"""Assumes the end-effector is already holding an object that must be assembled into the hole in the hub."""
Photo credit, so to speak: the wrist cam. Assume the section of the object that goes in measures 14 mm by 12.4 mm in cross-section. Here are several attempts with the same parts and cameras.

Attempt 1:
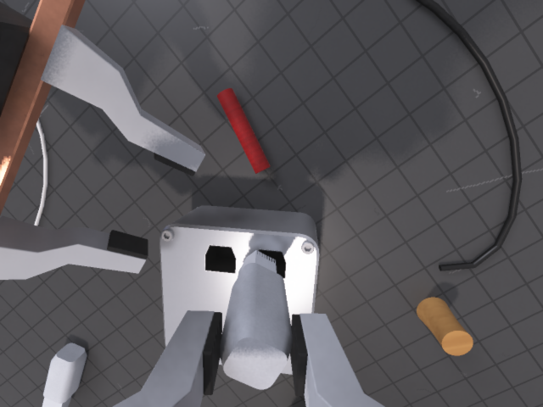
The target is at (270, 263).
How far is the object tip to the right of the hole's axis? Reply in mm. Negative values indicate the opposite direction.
-4.4
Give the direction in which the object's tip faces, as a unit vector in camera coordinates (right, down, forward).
[-0.03, -0.23, 0.97]
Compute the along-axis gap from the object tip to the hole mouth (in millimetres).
2.8

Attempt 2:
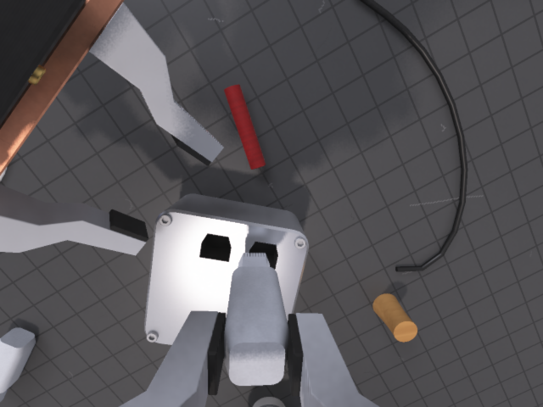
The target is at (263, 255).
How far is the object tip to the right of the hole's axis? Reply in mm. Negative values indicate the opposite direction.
-4.5
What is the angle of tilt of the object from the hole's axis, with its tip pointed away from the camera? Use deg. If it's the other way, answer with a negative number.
0
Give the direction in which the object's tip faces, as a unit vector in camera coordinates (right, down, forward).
[-0.08, -0.24, 0.97]
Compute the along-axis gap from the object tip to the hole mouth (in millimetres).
12.1

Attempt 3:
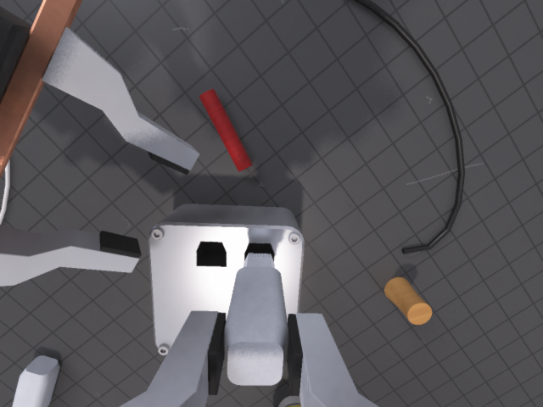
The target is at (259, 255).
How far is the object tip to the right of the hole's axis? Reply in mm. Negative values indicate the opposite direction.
0.0
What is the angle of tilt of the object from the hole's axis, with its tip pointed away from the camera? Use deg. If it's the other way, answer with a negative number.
0
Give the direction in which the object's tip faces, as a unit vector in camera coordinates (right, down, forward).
[-0.03, -0.23, 0.97]
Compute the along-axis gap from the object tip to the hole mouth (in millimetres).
11.1

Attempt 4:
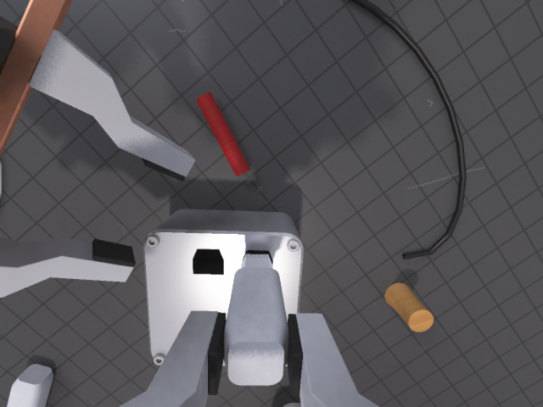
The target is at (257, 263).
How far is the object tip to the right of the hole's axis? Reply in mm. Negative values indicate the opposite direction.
-0.3
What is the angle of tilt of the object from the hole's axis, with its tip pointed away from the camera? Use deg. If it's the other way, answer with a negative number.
0
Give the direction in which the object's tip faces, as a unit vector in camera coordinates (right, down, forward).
[-0.05, -0.22, 0.97]
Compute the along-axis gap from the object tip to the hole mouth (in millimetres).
7.4

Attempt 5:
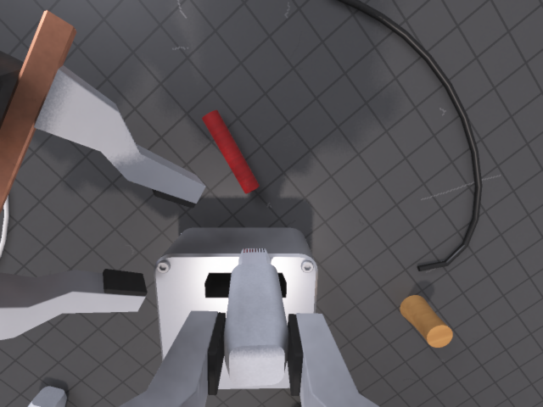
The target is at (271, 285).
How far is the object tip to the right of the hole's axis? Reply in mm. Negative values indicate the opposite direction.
-7.8
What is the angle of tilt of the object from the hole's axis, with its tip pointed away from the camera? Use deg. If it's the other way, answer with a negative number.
-3
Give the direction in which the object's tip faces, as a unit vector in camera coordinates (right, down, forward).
[-0.08, -0.29, 0.96]
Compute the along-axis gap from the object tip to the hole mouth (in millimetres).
1.8

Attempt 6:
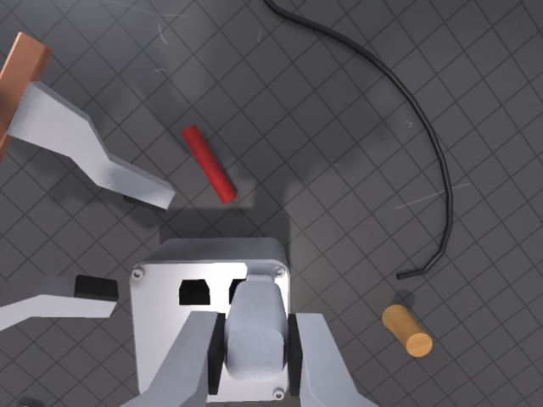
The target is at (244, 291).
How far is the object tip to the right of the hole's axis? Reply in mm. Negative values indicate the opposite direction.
6.6
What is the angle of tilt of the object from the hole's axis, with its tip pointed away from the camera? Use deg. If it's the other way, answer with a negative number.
9
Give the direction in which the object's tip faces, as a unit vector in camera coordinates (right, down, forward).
[-0.03, 0.01, 1.00]
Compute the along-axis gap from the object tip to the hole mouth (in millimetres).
4.8

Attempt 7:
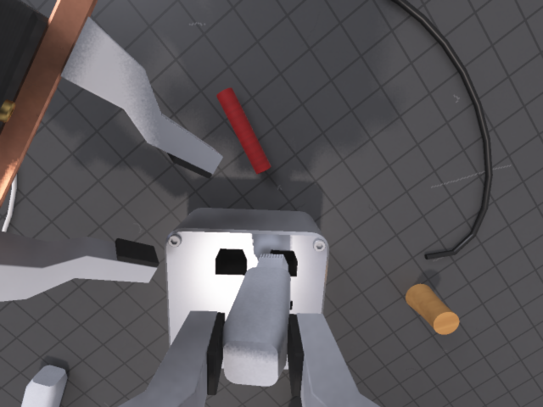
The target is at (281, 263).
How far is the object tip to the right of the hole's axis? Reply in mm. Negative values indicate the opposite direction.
-4.4
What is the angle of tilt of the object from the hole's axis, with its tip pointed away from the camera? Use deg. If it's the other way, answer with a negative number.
1
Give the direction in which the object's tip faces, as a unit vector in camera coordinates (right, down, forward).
[0.11, -0.22, 0.97]
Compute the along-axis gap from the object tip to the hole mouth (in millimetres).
3.7

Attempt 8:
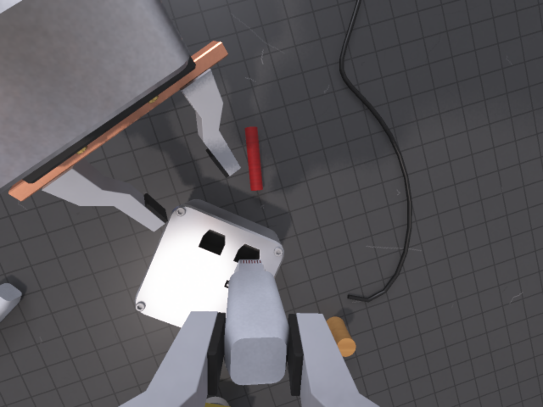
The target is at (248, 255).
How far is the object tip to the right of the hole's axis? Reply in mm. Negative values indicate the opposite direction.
0.9
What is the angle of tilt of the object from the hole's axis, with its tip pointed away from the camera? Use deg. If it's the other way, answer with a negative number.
-3
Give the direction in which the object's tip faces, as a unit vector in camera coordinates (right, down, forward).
[-0.12, -0.16, 0.98]
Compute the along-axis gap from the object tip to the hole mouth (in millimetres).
47.8
